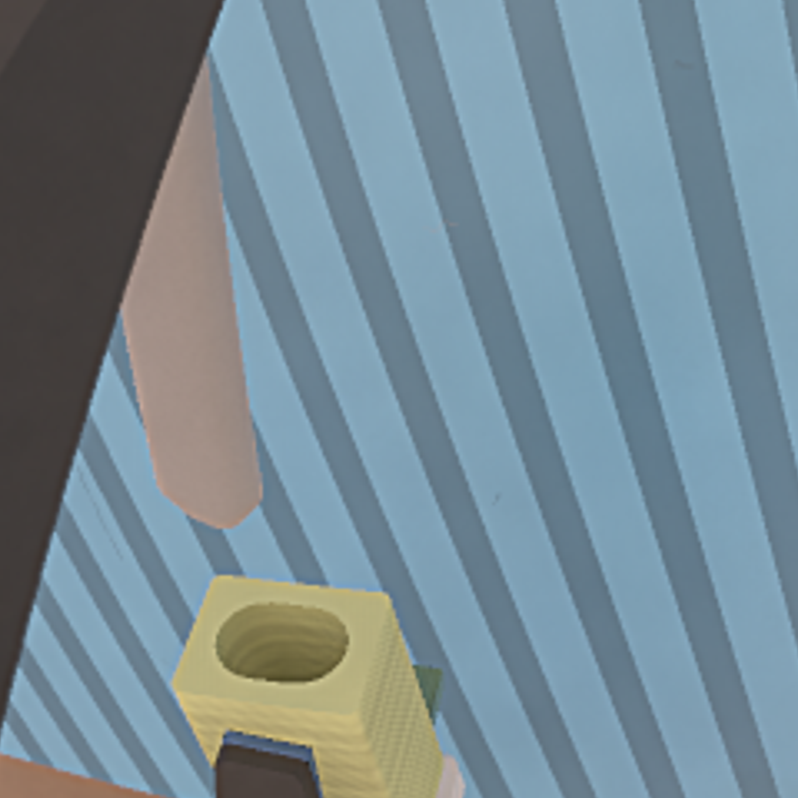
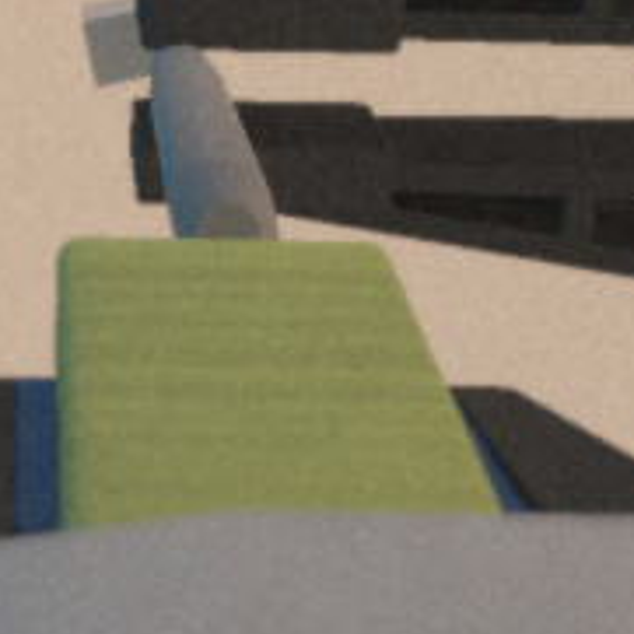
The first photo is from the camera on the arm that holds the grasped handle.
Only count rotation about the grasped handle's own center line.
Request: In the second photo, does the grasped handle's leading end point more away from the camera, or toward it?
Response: Toward
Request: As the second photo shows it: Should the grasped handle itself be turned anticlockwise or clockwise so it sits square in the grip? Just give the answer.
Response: Clockwise
